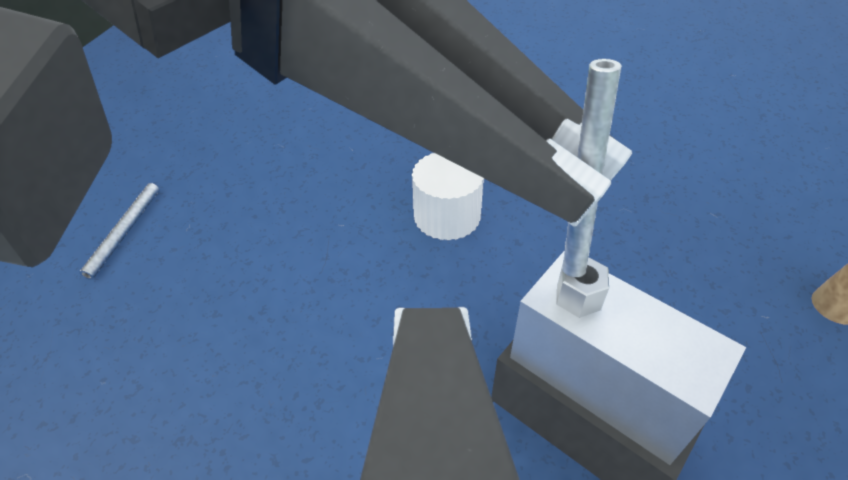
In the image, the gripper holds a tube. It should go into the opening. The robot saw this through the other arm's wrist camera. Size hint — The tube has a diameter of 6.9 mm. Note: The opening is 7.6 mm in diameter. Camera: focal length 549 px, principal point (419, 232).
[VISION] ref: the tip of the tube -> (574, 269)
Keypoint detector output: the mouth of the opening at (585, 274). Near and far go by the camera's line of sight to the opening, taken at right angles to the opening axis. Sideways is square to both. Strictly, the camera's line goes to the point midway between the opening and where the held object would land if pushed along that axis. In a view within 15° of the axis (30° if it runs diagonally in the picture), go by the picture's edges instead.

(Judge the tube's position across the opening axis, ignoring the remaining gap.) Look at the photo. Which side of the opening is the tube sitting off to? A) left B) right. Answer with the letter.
A
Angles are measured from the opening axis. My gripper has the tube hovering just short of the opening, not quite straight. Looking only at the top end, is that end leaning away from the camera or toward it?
Away from the camera.
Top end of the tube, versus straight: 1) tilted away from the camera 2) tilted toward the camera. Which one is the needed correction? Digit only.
2
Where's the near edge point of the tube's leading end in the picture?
(571, 276)
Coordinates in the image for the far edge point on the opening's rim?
(588, 265)
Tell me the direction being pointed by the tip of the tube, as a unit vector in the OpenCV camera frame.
[0.06, 0.78, 0.63]
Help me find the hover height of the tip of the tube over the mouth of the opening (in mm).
0.8
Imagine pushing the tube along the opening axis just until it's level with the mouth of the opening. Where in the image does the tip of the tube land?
(573, 270)
